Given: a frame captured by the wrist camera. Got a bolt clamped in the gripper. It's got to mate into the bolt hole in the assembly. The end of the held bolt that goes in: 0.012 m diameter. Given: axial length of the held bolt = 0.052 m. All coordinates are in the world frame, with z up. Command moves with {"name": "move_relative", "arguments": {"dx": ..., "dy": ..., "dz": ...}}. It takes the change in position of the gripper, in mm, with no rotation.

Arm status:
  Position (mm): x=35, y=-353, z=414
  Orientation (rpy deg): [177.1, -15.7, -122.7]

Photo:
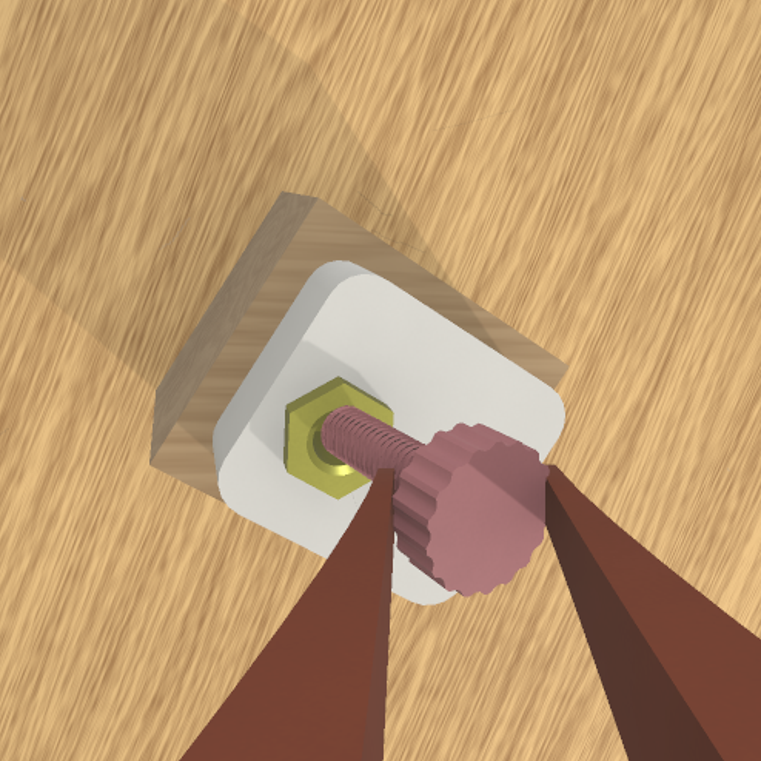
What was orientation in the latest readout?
[177.1, -15.7, -122.7]

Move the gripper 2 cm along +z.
{"name": "move_relative", "arguments": {"dx": 0, "dy": 0, "dz": 20}}
